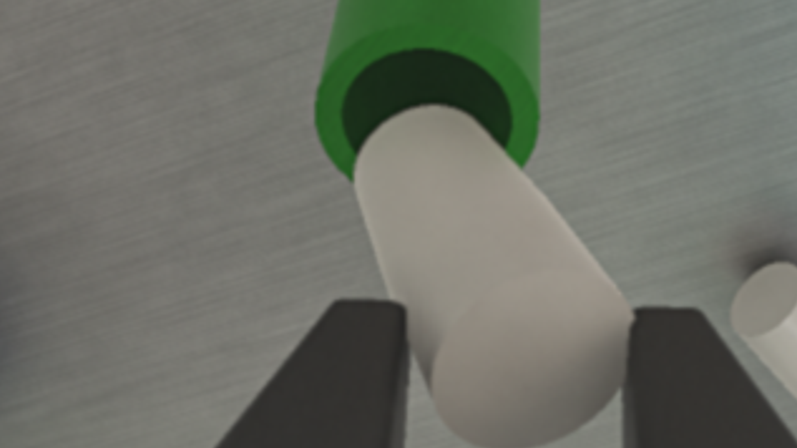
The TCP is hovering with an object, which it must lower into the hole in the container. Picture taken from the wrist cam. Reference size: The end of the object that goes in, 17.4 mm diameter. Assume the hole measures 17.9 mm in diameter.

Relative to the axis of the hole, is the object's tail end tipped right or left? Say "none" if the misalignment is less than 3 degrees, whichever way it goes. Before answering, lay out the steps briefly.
Tip at (423, 169)
30 mm back along its center line: (522, 338)
If it were straight, that would be at (399, 381)
The difference has a component of 116.7 px right
At about 11.57 px/mm, that's 116.7 / 11.57 = 10.1 mm
Its tail end leans asin(10.1 / 30) = 20° that way, so its tip points left
=> right

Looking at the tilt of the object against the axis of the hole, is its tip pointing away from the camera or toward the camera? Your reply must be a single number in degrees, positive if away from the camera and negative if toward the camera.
9

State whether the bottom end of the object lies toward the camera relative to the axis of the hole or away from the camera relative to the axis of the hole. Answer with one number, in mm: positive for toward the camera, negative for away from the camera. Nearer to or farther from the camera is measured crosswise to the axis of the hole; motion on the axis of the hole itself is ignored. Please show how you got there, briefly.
Tip at (423, 169), hole at (426, 120)
Gap along the axis ≈ 2.9 mm
Pushed straight in, it lands at (425, 153)
Its miss has a component of 32.7 px away from the camera
Scale that way ≈ 7.68 px/mm
Offset = 32.7 / 7.68 = 4.3 mm
=> -4.3
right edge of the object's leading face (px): (490, 166)
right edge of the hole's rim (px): (512, 130)
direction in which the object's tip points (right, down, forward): [-0.33, -0.44, 0.84]
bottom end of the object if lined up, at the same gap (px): (424, 136)
